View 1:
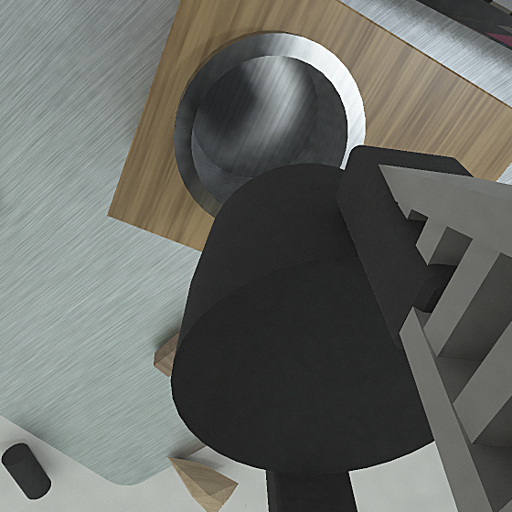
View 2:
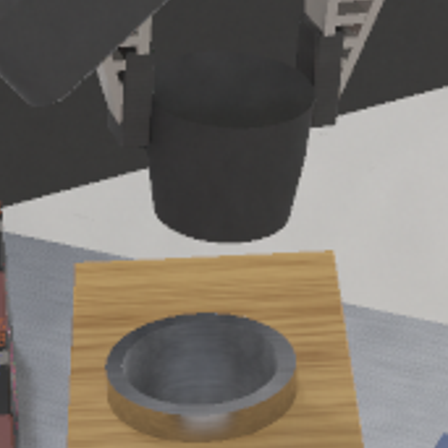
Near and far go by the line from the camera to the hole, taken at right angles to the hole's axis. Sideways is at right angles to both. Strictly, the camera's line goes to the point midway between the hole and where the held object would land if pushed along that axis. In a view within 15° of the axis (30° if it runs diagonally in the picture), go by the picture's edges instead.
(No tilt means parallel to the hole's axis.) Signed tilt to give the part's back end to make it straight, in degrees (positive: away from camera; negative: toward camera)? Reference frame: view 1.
-2.7°
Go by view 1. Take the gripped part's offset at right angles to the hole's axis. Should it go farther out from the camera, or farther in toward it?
Farther in toward the camera, 5.5 mm.
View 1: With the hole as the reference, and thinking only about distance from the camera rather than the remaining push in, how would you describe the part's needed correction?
Closer to the camera
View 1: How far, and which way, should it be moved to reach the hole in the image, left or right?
3.0 mm right
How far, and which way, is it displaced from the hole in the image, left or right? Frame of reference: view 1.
3.0 mm left
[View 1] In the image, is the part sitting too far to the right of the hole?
No
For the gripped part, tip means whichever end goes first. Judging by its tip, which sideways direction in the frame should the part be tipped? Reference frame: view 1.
Left
